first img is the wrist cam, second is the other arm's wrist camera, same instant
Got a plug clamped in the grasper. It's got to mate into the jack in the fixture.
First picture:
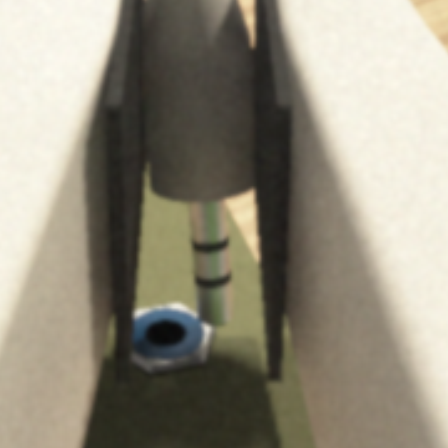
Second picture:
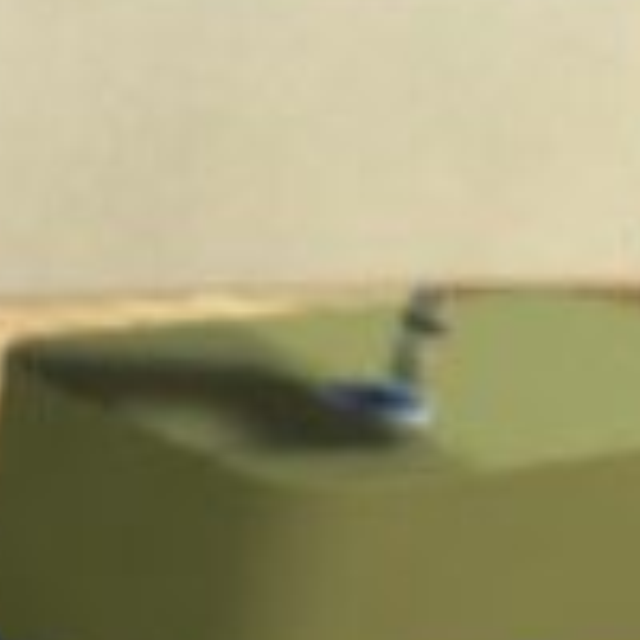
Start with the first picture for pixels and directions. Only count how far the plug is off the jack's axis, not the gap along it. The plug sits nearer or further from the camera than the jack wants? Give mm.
Nearer, 1 mm.
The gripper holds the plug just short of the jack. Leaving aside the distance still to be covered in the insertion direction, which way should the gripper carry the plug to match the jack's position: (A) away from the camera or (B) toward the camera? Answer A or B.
A
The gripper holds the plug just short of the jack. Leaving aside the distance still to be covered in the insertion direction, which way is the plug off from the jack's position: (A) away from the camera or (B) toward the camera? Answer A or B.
B
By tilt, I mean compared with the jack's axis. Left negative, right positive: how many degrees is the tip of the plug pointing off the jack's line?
4°
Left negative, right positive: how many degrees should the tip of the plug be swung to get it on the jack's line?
-4°
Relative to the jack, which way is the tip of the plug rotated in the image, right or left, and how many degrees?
Right, 4 degrees
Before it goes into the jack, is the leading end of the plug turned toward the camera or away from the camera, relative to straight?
toward
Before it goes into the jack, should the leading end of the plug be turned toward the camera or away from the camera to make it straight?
away
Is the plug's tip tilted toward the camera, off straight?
Yes.
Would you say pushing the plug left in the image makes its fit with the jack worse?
No
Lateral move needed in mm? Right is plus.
-5 mm
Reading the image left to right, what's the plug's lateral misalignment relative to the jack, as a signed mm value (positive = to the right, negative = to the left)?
+5 mm
